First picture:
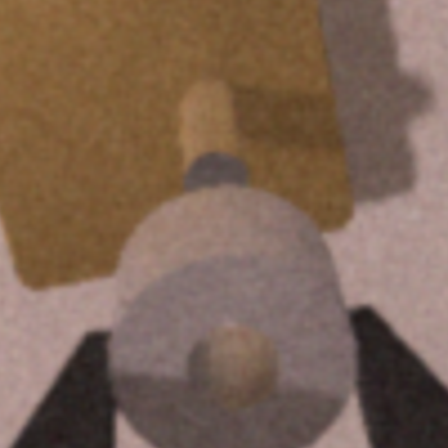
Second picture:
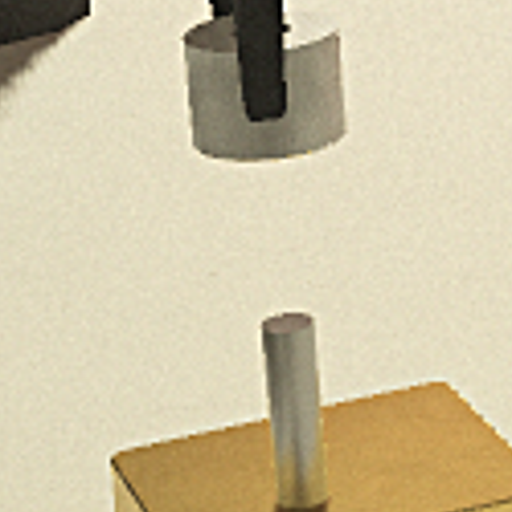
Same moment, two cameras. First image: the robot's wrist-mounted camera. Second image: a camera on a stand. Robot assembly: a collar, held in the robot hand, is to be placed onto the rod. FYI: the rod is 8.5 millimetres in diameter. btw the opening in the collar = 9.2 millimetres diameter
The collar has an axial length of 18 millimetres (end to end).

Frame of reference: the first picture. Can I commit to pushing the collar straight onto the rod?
Yes. It's lined up and straight, so push it straight on.
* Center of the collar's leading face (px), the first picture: x=226, y=288
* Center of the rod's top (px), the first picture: x=216, y=182
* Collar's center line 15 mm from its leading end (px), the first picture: x=232, y=354
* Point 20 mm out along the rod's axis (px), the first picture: x=222, y=245
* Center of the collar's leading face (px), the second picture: x=270, y=137
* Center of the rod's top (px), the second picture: x=287, y=322
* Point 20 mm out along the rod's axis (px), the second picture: x=277, y=205
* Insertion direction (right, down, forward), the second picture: [0.04, 0.97, 0.23]
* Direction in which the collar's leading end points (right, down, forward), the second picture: [0.04, 0.97, 0.23]
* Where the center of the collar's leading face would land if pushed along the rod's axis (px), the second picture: x=286, y=323
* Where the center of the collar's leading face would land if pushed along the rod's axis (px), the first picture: x=217, y=183
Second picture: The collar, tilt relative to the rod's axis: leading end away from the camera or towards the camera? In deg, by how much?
0°
